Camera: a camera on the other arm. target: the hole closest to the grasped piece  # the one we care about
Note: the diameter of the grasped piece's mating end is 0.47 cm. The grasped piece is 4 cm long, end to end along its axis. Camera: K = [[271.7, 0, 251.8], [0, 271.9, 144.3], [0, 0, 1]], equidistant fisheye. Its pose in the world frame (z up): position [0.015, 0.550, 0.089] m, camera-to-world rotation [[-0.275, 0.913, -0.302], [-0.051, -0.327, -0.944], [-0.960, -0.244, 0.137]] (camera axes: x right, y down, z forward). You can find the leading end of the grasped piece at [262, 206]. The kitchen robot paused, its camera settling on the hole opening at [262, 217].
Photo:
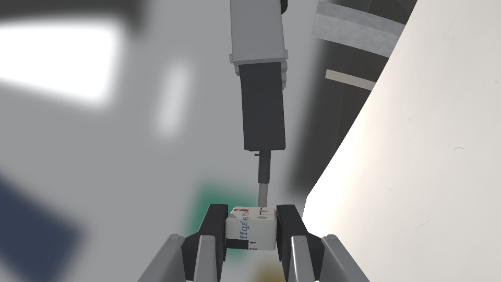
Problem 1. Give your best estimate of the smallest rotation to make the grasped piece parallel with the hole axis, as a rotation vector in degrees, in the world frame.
[0, 1, -1]
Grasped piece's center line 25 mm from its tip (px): [264, 159]
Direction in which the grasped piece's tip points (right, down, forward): [-0.05, 1.00, -0.04]
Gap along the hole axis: 5.5 mm
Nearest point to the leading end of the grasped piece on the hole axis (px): [262, 207]
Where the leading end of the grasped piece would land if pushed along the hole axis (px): [261, 216]
